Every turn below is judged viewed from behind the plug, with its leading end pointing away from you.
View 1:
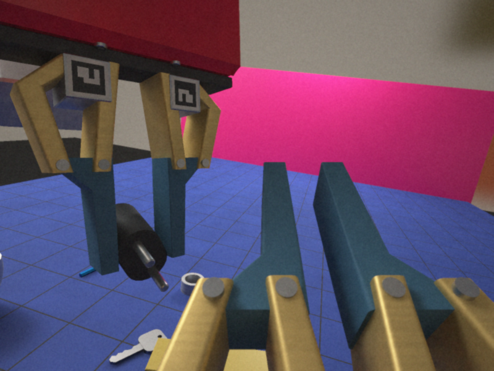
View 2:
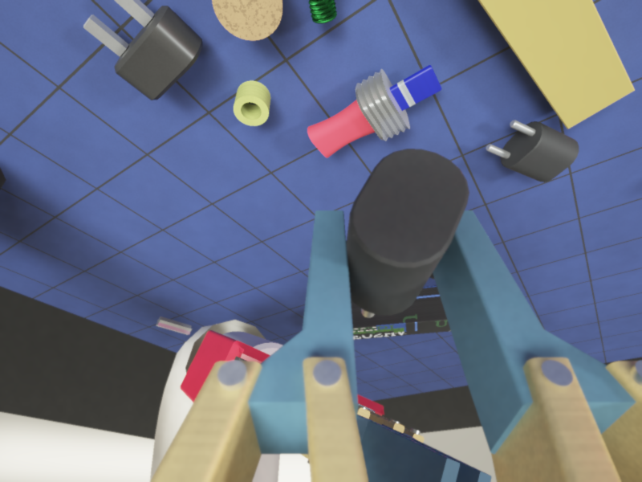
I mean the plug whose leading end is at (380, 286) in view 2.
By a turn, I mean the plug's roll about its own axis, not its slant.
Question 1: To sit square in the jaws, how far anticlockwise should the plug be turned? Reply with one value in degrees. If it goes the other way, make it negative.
28
